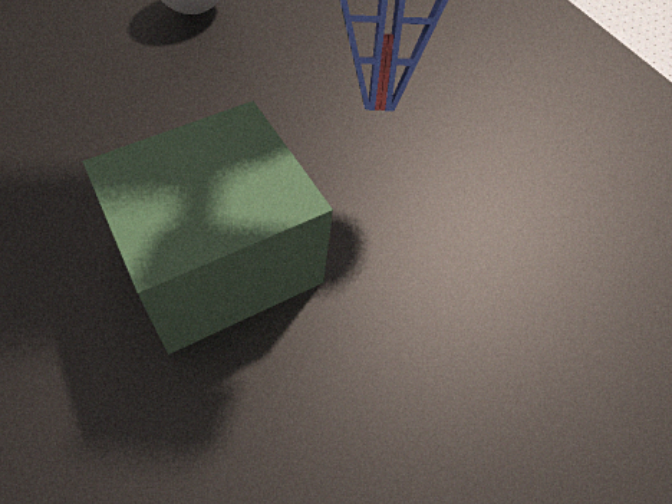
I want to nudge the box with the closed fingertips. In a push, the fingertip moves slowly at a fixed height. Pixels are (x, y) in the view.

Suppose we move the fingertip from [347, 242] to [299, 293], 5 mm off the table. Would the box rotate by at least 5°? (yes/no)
yes
